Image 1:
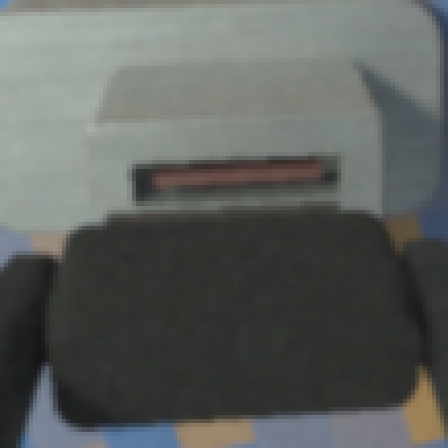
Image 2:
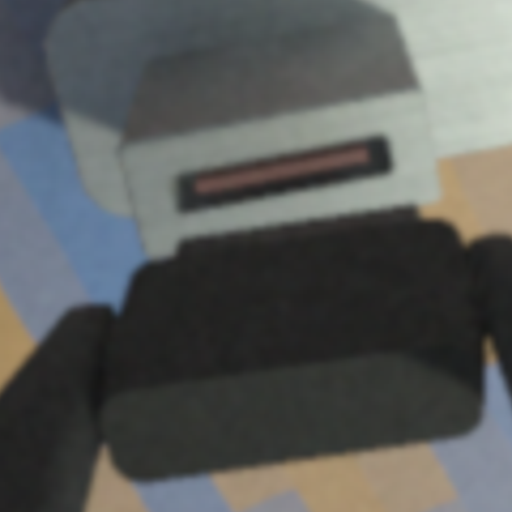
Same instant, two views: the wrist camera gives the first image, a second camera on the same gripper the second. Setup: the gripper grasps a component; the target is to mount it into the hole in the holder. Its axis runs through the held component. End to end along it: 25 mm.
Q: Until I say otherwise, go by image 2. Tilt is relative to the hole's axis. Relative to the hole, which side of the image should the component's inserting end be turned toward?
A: Left

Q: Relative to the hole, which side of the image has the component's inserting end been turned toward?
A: Right
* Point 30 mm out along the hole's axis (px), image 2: x=285, y=353
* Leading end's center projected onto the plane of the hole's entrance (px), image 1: x=223, y=177

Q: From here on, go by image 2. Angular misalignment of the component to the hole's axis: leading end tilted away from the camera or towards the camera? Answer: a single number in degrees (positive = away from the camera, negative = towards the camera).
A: 1
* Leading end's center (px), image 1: x=224, y=225
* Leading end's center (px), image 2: x=300, y=239
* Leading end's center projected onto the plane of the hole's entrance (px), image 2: x=297, y=175

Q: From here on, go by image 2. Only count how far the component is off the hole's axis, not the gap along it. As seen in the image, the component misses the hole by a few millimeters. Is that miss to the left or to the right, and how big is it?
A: To the right, 2 mm

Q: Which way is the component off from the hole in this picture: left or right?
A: right
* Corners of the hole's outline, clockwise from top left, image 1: x=129, y=164, x=344, y=153, x=345, y=194, x=132, y=206
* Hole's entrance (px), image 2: x=282, y=174
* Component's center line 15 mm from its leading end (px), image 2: x=296, y=334
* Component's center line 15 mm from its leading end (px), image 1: x=232, y=305
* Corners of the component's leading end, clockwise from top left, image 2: x=175, y=237, x=419, y=200, x=425, y=241, x=183, y=277
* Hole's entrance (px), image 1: x=238, y=179

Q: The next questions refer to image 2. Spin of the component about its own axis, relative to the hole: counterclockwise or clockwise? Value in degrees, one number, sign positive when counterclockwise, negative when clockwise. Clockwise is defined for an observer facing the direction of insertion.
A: -1

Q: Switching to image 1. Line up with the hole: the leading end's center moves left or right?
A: Right

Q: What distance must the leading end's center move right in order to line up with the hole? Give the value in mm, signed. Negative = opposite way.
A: 2

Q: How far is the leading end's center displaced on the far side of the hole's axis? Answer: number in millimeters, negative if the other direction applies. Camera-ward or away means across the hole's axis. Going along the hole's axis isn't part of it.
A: 0

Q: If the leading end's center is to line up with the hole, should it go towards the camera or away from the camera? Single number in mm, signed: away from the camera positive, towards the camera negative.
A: 0
